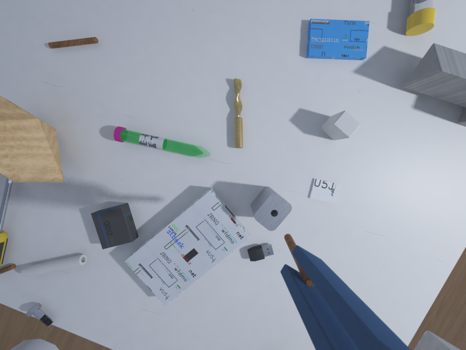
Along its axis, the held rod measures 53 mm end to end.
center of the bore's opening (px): (274, 213)
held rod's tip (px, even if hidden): (287, 236)
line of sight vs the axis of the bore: 19°
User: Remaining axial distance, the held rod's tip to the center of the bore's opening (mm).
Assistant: Hard to tell at this size: roughly 28 to 50 mm. A closer look would settle it.
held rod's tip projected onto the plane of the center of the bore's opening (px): (275, 219)
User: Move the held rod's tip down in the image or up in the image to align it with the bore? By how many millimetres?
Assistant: up, 5.9 mm
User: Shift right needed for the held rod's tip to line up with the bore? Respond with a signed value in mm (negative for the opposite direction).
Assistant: -1.1
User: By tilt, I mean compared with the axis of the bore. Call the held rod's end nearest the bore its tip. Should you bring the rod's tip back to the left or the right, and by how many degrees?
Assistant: The left, 2°
